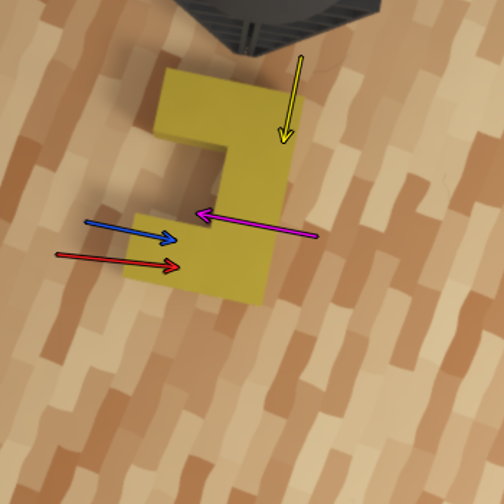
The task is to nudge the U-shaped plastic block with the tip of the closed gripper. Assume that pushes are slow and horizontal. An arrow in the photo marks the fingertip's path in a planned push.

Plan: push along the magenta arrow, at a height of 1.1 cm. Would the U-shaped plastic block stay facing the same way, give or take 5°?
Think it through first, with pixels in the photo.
The push goes from (316, 236) to (198, 213).
In the photo, it goes mostly left.
The center of mass is at (221, 190).
The push's line passes below the center of mass.
Pushing left, below the center of mass, turns it clockwise.
Answer: No
